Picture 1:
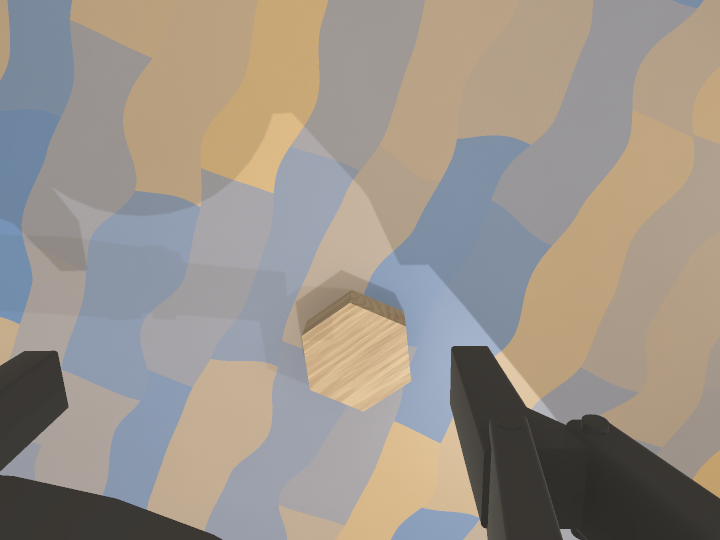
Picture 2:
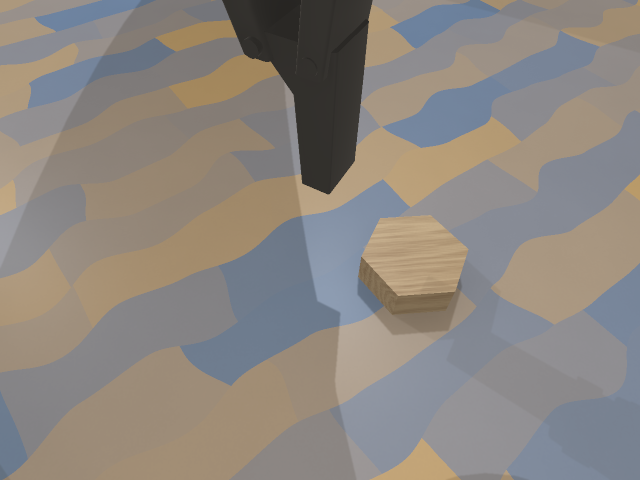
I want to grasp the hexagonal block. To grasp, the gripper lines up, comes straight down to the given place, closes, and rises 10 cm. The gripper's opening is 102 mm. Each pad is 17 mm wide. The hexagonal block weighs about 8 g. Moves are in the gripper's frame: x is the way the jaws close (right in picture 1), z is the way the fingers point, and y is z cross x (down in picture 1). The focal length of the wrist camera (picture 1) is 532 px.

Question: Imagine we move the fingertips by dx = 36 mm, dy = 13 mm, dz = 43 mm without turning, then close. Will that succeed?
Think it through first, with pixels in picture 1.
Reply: Open fingertips: (242, 354) and (541, 351)
Their height above the table: 5 mm
Way in: clear.
The fingers overlap it by 8 mm from their tips.
Width at the pads: 33 mm
Once gripped, the pads press on it head-on.
Weight: about 8 g
Center of mass: (357, 350), 2 mm horizontally from the middle of where it's gripped
The pads can hold that.
Answer: Yes.

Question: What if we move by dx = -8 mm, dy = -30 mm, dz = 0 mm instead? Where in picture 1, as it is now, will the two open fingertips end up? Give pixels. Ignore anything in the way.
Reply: (11, 271) and (421, 264)

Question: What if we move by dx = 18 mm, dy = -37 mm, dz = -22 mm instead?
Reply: (56, 266) and (561, 257)
